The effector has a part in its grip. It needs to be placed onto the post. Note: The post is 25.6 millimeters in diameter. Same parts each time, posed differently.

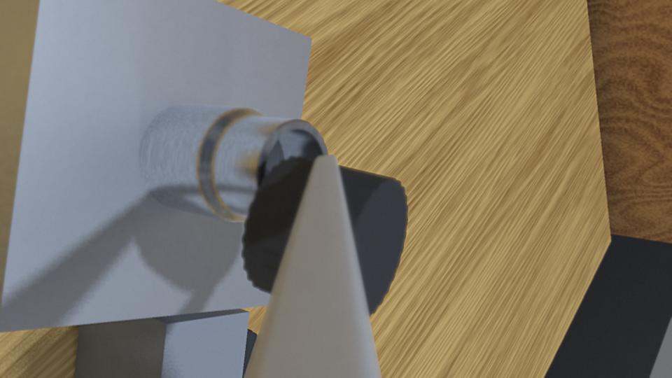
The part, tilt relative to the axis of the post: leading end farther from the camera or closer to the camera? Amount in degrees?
Closer, 13 deg
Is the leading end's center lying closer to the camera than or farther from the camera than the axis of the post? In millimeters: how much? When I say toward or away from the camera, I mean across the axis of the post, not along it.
Closer, 6 mm

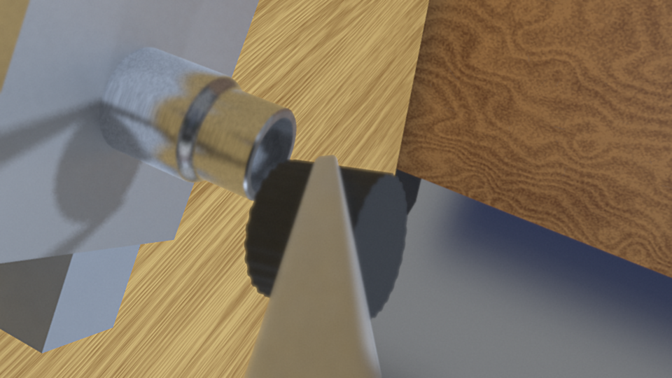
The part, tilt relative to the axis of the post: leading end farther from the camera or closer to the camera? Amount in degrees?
Farther, 10 deg
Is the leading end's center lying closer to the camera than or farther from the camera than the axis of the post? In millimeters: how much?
Closer, 14 mm

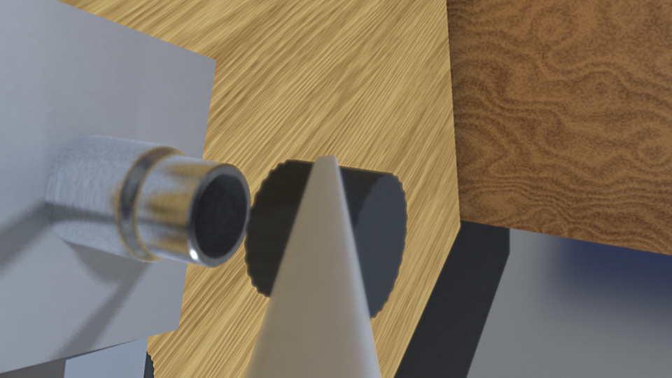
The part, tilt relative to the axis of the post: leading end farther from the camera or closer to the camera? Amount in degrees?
0 deg
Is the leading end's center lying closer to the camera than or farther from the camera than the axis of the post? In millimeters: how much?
0 mm

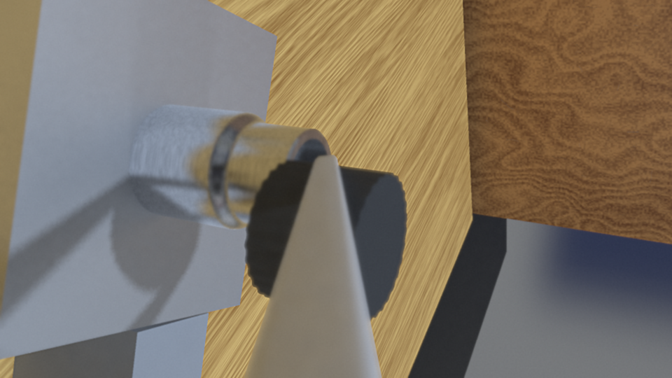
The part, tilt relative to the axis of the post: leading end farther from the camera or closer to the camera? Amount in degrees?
0 deg
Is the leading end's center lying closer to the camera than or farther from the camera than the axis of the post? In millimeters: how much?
Closer, 9 mm

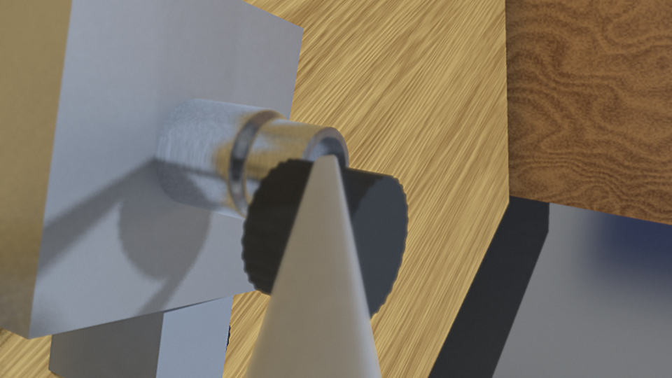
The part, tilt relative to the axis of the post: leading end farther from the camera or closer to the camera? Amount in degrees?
0 deg
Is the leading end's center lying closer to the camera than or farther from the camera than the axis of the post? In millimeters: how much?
Closer, 14 mm
